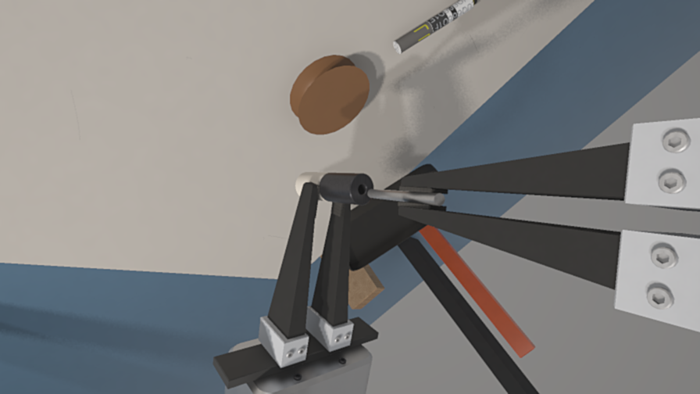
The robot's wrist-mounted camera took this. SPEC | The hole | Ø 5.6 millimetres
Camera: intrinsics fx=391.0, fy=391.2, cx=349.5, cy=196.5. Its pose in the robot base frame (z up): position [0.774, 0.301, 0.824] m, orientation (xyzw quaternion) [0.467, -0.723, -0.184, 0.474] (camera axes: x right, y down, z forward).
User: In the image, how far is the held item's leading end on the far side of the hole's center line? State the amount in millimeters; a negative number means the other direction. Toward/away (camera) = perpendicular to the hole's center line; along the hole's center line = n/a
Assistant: 4.8
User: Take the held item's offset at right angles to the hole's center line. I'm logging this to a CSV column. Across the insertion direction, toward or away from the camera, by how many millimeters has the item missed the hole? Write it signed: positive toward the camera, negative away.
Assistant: -4.8
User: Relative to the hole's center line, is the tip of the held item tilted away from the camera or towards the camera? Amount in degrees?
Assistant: 20.2° away
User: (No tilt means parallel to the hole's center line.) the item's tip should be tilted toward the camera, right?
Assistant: yes
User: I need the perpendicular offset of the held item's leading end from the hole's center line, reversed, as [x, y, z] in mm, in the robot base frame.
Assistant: [4.0, 2.6, -1.8]
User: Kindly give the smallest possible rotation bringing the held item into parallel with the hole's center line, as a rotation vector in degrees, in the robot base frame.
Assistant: [10, -11, -13]
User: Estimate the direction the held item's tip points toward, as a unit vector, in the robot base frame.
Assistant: [-0.75, 0.09, -0.65]
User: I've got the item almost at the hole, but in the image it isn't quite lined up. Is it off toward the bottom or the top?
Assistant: bottom
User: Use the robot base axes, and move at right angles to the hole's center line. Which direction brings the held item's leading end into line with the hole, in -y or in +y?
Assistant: +y
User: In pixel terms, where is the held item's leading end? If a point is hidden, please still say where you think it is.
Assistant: (371, 193)
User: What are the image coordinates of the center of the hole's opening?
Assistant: (362, 189)
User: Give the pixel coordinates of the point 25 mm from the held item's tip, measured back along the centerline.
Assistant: (391, 195)
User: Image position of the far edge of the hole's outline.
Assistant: (366, 189)
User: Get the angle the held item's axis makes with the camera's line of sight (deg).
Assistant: 22.2
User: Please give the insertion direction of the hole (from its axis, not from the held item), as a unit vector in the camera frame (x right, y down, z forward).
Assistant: [-0.63, -0.06, 0.77]
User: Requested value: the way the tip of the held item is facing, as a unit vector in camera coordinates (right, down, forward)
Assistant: [-0.32, -0.04, 0.94]
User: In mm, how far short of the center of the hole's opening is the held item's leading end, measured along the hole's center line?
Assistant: 2.1 mm
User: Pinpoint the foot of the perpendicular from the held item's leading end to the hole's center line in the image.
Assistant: (365, 189)
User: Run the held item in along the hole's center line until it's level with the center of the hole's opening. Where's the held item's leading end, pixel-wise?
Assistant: (368, 193)
